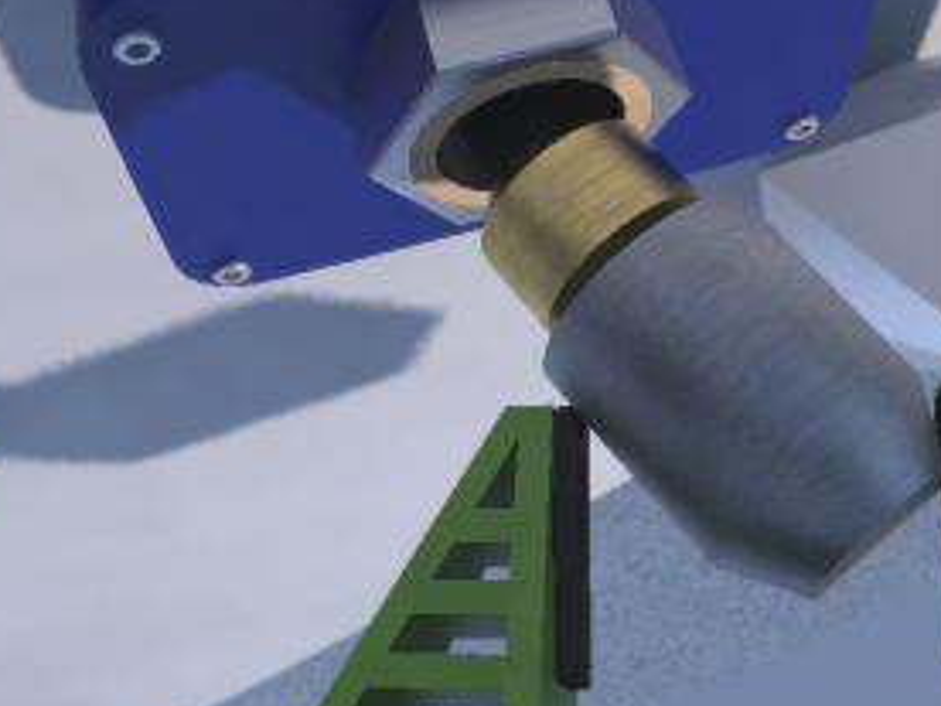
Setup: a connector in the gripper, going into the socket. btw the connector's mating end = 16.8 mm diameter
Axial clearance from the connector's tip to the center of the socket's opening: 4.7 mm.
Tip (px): (544, 174)
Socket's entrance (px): (531, 137)
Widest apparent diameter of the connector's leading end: 138 px
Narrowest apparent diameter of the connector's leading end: 61 px
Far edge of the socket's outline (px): (546, 182)
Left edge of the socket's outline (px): (438, 168)
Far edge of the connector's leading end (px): (554, 204)
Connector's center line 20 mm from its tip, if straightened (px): (620, 387)
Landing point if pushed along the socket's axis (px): (529, 128)

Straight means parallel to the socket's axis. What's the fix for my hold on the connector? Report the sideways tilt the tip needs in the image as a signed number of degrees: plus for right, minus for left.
20.3°

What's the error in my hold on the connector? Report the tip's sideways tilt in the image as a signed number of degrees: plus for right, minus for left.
-20.3°

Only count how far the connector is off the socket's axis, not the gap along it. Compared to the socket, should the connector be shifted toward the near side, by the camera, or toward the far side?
Toward the far side, 1.6 mm.

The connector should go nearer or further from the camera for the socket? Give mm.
Further, 1.6 mm.

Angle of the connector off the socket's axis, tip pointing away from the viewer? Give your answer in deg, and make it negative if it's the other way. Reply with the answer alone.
-0.6
